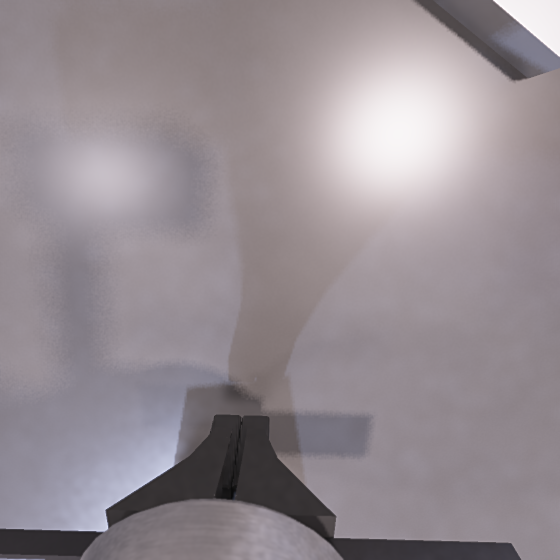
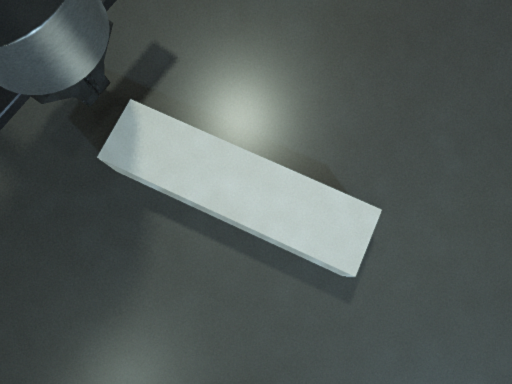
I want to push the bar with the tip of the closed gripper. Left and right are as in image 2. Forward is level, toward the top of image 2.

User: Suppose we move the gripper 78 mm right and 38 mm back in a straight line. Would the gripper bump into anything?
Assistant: Yes.
